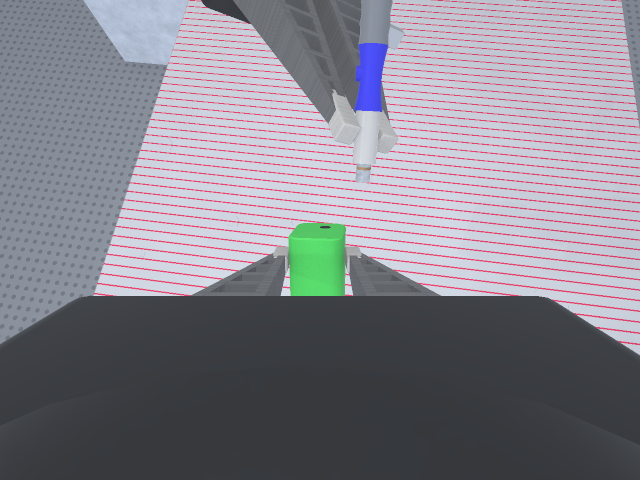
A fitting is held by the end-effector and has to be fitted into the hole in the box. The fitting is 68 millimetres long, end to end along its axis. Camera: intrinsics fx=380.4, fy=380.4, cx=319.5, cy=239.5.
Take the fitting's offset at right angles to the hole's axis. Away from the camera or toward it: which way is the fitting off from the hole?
toward
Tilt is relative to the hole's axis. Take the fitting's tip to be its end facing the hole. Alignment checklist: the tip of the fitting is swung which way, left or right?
left
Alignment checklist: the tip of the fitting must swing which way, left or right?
right
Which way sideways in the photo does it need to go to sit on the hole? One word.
left
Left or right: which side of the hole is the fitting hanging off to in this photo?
right
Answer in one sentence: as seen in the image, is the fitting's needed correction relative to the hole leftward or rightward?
Its needed correction is leftward.
